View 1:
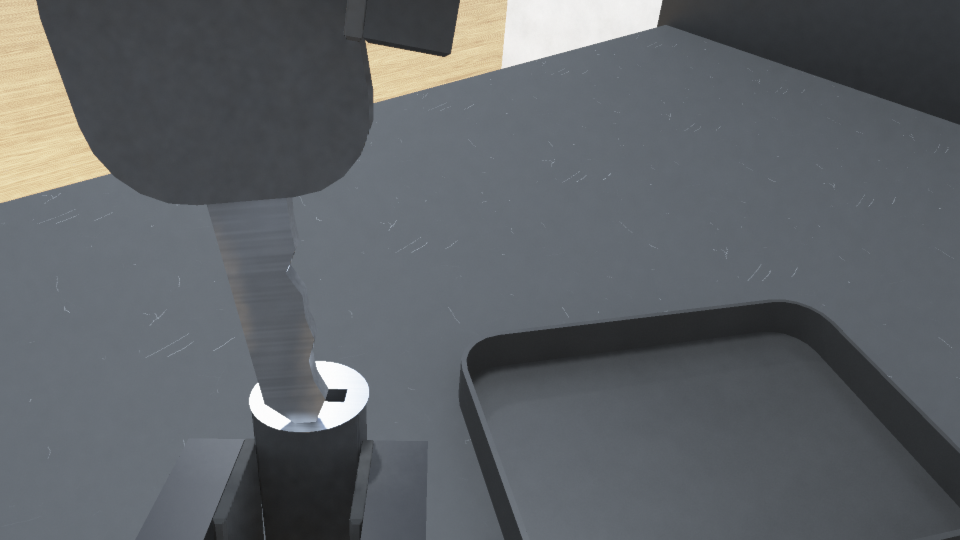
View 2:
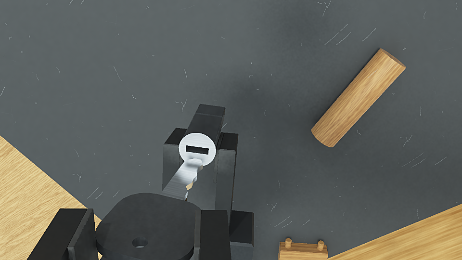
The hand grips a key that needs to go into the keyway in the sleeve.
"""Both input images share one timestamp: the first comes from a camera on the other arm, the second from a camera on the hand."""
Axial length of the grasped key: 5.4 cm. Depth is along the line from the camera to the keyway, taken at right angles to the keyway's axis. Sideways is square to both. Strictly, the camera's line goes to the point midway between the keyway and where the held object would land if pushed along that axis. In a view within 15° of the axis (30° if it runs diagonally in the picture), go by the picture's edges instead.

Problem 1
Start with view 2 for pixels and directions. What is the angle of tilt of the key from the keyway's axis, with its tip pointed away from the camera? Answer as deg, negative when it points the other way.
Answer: -3
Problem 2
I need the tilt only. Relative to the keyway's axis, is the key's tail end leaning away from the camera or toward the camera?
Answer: Away
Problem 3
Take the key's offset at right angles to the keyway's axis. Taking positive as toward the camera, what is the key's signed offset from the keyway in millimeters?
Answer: -4.4 mm
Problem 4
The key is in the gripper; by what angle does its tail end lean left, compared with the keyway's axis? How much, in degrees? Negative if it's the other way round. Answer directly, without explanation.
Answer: 8
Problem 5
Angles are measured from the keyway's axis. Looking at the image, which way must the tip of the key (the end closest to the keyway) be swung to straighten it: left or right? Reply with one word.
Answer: left
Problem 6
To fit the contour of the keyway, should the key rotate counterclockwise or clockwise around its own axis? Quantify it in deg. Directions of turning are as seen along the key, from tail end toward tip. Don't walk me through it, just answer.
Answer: 0 deg
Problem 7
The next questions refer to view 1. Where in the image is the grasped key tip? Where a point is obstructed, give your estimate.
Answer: (307, 416)
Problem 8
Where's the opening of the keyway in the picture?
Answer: (310, 394)
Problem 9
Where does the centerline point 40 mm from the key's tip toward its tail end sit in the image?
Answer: (216, 65)
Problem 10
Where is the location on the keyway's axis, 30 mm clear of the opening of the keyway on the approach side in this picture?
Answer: (294, 155)
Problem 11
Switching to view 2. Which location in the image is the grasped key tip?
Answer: (197, 161)
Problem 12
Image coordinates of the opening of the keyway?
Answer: (197, 149)
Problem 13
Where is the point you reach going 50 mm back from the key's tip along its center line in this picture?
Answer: (138, 249)
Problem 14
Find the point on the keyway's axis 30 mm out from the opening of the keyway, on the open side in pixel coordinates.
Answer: (180, 193)
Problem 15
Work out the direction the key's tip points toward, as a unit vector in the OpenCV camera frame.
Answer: [0.22, -0.38, 0.90]
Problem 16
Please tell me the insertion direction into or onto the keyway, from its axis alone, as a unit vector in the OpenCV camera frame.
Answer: [0.07, -0.39, 0.92]
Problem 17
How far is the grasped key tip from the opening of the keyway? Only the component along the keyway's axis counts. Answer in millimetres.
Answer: 0.3 mm
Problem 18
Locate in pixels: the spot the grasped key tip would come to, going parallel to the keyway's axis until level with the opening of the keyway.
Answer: (197, 160)
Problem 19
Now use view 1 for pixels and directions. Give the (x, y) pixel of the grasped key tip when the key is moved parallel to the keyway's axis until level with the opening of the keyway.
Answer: (307, 419)
